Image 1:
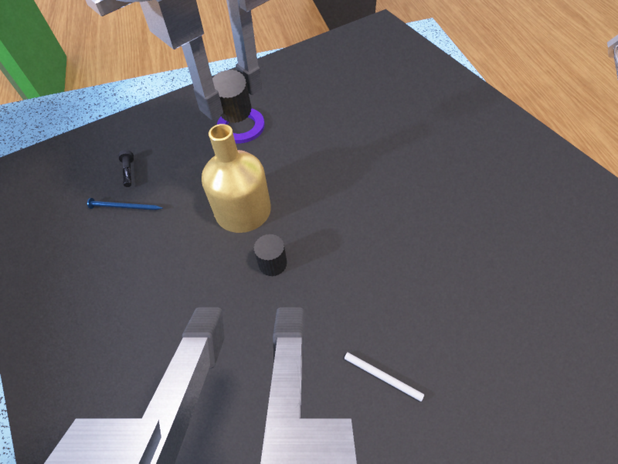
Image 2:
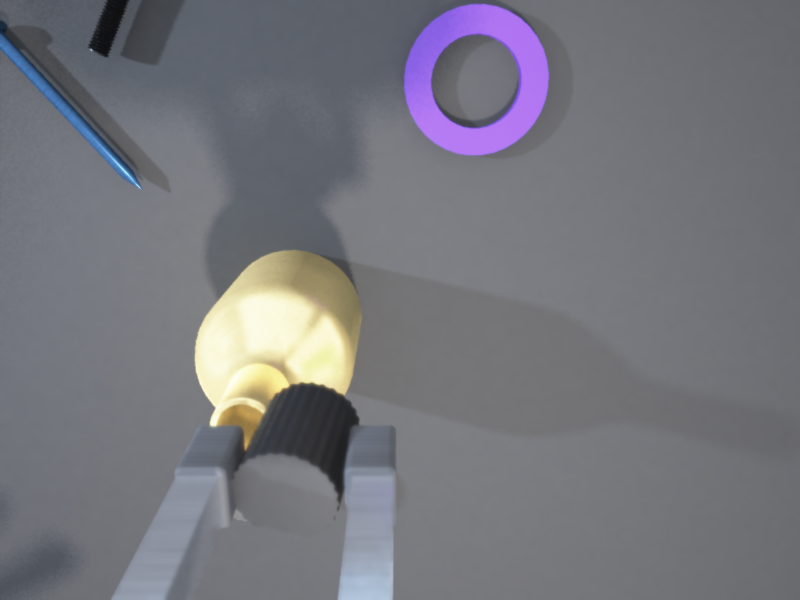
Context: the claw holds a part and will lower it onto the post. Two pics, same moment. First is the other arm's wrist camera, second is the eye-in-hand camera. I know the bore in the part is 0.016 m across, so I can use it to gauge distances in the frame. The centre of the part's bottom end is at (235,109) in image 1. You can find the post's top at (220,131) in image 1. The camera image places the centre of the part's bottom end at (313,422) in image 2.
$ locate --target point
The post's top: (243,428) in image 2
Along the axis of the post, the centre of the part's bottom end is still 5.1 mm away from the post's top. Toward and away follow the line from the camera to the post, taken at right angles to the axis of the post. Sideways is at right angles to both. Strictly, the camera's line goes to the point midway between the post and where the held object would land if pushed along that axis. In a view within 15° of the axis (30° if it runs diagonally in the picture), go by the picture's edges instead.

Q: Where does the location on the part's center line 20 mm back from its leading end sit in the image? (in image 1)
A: (229,86)
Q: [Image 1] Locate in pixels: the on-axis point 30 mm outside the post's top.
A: (208,90)
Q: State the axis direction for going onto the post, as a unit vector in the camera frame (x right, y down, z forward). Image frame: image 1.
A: [0.04, 0.55, 0.84]
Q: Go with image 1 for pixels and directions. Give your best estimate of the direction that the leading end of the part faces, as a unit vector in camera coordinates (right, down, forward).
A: [0.01, 0.37, 0.93]
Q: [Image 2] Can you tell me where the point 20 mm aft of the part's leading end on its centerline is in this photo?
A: (288,487)
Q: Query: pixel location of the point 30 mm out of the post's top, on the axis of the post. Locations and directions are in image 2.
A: (206,508)
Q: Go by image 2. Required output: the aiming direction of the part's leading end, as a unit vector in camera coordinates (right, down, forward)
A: [0.12, -0.45, 0.89]
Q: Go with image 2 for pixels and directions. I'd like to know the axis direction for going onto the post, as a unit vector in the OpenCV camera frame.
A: [0.00, -0.29, 0.96]
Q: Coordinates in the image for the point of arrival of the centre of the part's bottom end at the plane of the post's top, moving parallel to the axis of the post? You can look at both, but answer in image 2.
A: (315,411)
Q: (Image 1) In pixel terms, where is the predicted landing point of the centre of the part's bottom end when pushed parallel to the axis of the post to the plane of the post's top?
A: (236,115)
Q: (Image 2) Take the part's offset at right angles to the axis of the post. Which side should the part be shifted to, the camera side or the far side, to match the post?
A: The far side, 9.6 mm.
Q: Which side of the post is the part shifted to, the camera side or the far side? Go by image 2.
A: The camera side, 9.6 mm.
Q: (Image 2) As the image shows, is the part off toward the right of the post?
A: Yes
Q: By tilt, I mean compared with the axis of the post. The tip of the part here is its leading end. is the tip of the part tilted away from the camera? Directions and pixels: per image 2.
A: no
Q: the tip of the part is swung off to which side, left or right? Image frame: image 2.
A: right
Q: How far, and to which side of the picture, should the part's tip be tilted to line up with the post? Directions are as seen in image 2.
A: 3.1° to the left
